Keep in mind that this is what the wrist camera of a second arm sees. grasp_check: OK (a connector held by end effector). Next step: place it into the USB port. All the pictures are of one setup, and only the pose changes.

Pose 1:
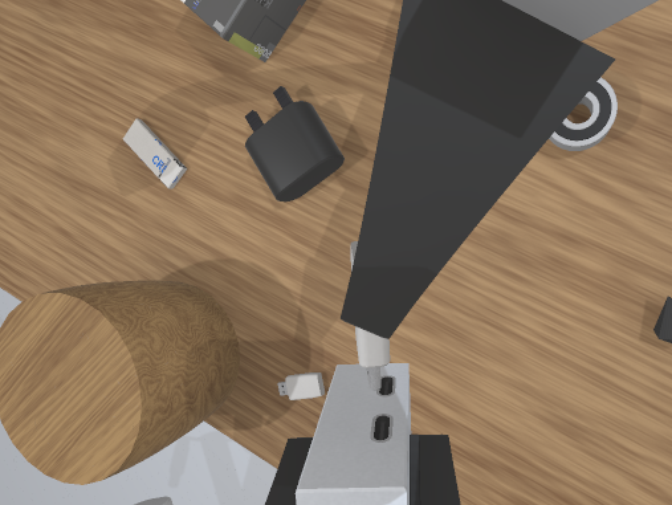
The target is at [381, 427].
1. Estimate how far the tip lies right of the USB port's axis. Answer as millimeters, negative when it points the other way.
-1.1
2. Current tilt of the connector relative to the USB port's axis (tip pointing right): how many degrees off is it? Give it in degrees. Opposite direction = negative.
0
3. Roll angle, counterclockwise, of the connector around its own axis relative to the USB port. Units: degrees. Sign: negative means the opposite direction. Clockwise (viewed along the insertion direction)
+10
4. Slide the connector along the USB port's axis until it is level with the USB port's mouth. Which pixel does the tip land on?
[375, 412]
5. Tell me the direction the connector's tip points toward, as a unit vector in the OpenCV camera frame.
[0.03, 0.94, 0.34]

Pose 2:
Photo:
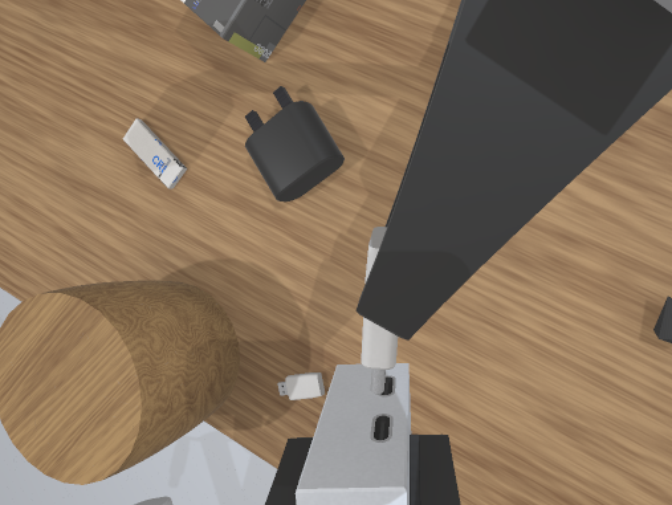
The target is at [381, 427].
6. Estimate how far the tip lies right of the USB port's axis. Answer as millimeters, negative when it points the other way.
-0.3
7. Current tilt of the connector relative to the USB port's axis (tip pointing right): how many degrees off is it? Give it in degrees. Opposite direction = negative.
-6
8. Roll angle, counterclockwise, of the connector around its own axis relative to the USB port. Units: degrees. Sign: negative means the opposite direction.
0
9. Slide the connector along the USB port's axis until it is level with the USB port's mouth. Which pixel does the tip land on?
[381, 438]
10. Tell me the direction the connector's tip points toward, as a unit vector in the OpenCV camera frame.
[-0.08, 0.94, 0.34]

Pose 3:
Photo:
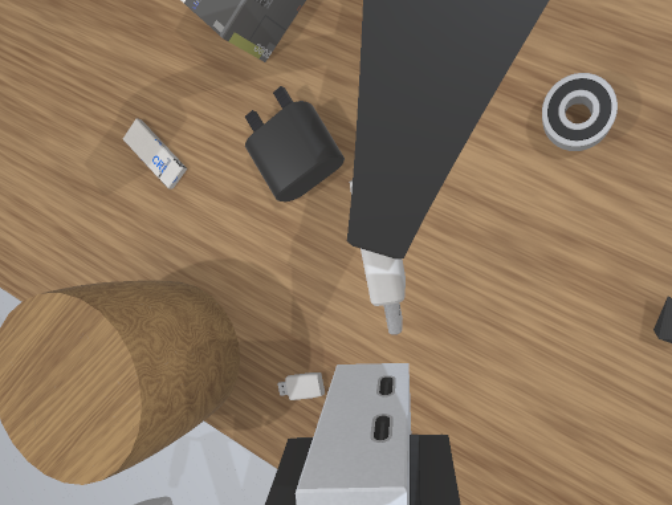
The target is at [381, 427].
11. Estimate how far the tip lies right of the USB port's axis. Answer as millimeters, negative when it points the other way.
+3.7
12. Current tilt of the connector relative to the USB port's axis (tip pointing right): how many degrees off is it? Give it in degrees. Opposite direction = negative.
+7
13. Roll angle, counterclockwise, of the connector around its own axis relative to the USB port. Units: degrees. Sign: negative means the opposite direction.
0
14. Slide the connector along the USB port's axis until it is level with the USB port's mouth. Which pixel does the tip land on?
[400, 427]
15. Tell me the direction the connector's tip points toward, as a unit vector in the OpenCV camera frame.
[0.16, 0.95, 0.27]

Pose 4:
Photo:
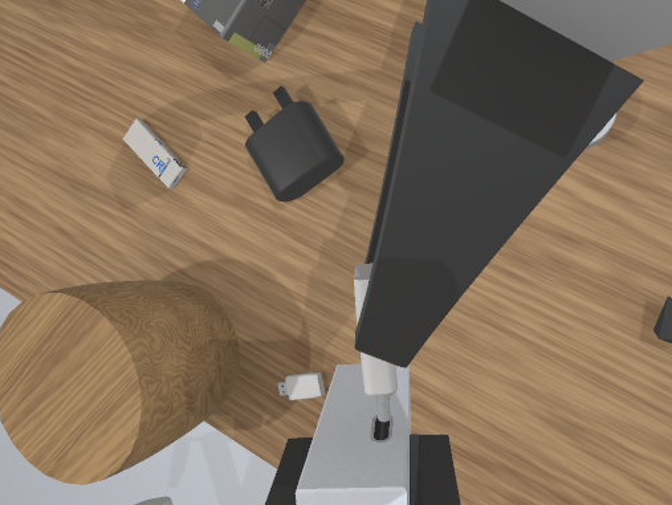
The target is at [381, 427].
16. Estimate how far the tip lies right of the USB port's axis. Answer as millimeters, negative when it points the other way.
+0.6
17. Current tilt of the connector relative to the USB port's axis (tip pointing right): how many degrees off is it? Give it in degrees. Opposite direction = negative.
+3
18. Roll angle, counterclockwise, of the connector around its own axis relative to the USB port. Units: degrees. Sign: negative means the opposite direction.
+5
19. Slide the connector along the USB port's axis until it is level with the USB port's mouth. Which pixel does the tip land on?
[385, 433]
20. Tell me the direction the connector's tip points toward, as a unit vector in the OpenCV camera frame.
[0.08, 0.97, 0.23]

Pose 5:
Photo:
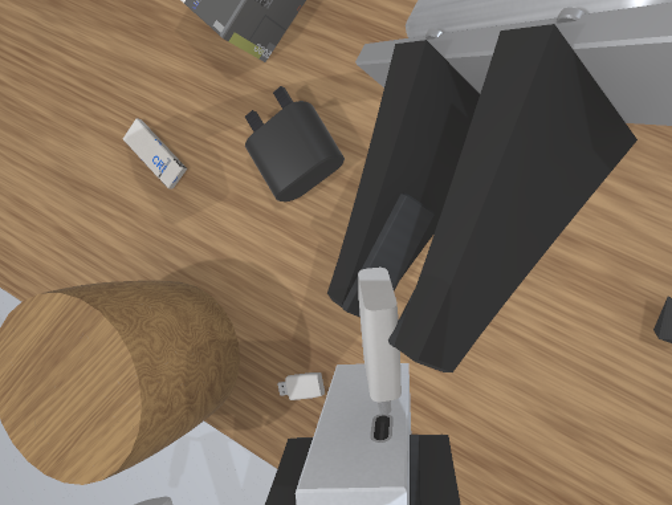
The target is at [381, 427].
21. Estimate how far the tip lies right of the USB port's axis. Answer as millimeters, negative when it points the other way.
+0.6
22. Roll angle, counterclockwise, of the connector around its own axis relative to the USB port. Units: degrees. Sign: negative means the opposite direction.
+11
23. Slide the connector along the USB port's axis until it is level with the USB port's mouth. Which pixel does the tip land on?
[384, 415]
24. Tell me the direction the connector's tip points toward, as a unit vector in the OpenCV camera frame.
[0.01, 0.84, 0.54]

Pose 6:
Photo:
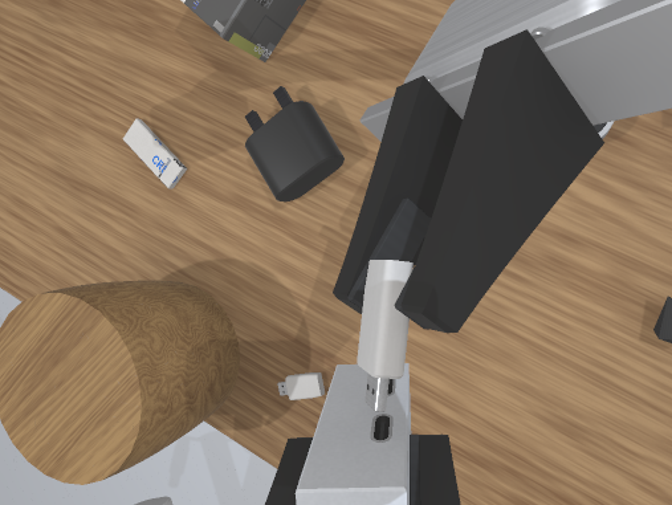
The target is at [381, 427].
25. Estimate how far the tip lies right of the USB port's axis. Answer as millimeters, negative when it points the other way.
-1.2
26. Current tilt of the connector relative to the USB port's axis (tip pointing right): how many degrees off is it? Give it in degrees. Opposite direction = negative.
-9
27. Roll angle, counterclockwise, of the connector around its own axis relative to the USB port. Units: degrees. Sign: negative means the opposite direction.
+20
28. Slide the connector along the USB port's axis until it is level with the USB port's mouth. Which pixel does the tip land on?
[376, 434]
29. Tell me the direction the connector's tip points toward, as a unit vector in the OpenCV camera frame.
[-0.11, 0.99, -0.02]

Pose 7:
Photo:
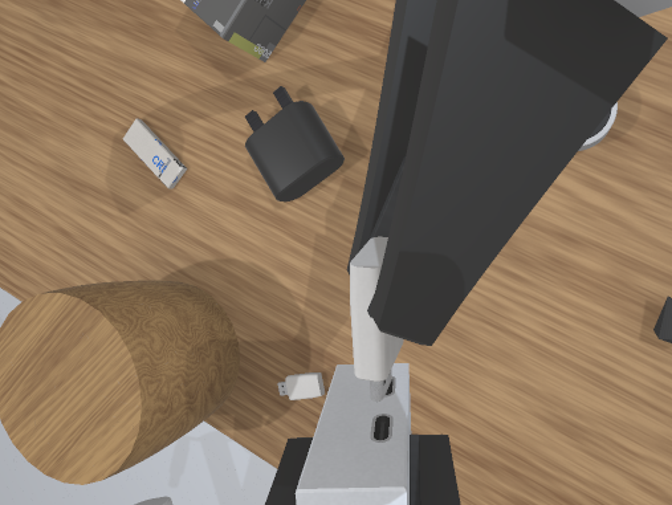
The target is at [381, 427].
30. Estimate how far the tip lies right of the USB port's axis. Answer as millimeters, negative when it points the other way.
+0.3
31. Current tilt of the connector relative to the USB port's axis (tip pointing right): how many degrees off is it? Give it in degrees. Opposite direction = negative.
-1
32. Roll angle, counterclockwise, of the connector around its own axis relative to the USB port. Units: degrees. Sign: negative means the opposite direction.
-13
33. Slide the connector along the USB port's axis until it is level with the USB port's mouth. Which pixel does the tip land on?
[384, 435]
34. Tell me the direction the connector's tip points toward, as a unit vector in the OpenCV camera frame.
[0.01, 0.91, 0.43]

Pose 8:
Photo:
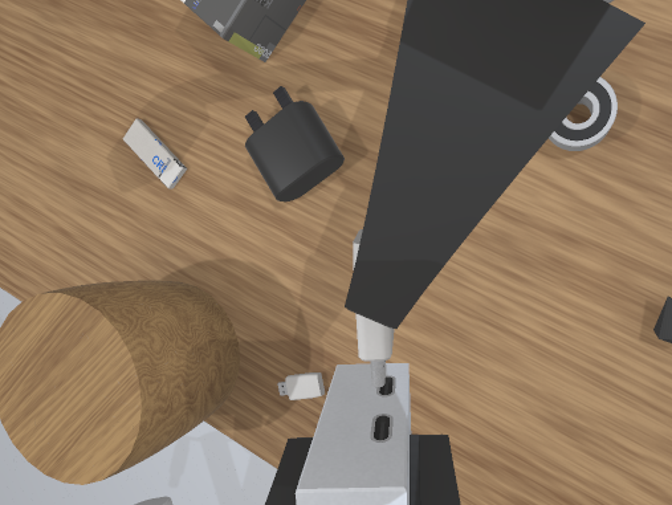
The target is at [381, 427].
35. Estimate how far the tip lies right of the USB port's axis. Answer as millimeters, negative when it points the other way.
0.0
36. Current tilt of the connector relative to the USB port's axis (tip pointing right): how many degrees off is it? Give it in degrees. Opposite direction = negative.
0
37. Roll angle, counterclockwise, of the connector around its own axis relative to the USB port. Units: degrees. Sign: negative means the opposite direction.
0
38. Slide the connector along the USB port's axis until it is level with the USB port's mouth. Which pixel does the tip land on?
[381, 427]
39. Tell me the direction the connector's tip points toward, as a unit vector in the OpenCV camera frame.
[0.03, 0.96, 0.28]
